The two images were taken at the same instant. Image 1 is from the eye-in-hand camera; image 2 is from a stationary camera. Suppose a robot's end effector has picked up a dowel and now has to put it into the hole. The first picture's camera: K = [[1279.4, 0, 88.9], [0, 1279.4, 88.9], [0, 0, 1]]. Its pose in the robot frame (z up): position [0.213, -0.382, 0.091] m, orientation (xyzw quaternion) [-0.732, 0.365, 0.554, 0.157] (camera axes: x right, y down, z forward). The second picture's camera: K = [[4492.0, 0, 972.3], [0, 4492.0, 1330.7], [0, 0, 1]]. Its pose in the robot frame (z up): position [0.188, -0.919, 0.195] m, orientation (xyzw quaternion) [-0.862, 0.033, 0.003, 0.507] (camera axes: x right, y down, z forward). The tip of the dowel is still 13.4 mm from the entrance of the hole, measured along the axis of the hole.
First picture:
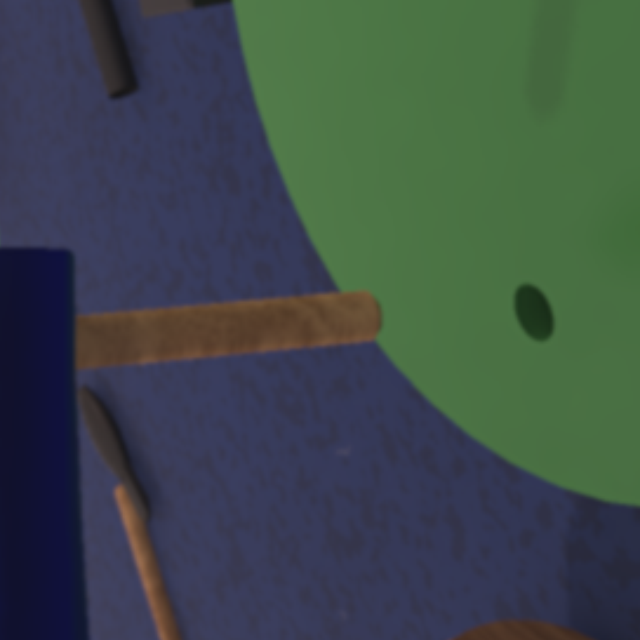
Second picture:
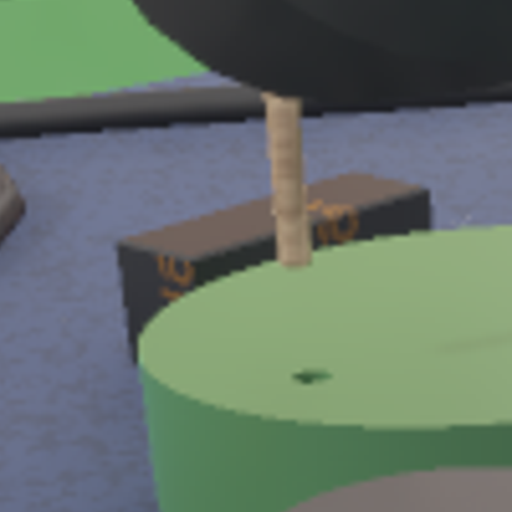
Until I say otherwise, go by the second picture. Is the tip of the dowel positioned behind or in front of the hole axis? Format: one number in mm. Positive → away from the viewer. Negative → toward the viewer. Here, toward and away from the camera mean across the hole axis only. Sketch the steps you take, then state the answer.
The second picture: tip at (296, 267), hole at (312, 376)
The first picture: tip at (375, 314), hole at (533, 312)
Let g be the gap along the axis, d the offset away from the second picture's camera, and s the offset to the right in the second picture
s ≈ -0.4 mm
In the second picture it looks 14.1 mm out along the axis: 0.96 g + 0.29 d = 14.1
In the first picture it looks -3.5 mm across the axis (down is positive): -0.84 d - 0.54 s = -3.5
Solving: g = 13.4 mm, d = 4.4 mm
=> 4.4

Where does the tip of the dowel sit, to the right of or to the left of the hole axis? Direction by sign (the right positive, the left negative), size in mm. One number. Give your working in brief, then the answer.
Tip at (296, 267), hole at (312, 376)
Gap along the axis ≈ 13.4 mm
Pushed straight in, it lands at (307, 367)
Its miss has a component of 3.1 px to the left
Scale that way ≈ 7.65 px/mm
Offset = 3.1 / 7.65 = 0.4 mm
=> -0.4

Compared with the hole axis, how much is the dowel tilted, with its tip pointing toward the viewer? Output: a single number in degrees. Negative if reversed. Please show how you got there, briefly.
If it were straight, the dowel would be seen about 75° from end-on
It's seen about 85° from end-on
Its rear end leans 85 - 75 = 10° away from the viewer, so its tip points toward the viewer
=> 10

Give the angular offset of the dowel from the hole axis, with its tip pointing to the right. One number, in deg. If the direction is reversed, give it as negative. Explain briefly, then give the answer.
Tip at (296, 267)
20 mm back along its center line: (282, 109)
If it were straight, that would be at (279, 113)
The difference has a component of 3.8 px to the right
At about 7.82 px/mm, that's 3.8 / 7.82 = 0.5 mm
Its rear end leans asin(0.5 / 20) = 1° that way, so its tip points to the left
=> -1

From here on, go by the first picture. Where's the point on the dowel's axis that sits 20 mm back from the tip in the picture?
(151, 335)

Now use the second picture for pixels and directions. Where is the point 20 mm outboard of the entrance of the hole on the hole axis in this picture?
(295, 225)

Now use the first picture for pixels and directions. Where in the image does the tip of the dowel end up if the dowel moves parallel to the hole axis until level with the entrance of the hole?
(501, 279)

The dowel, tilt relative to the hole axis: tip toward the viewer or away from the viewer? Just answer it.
toward

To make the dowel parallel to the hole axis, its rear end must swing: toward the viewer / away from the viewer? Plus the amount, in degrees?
toward, 5°
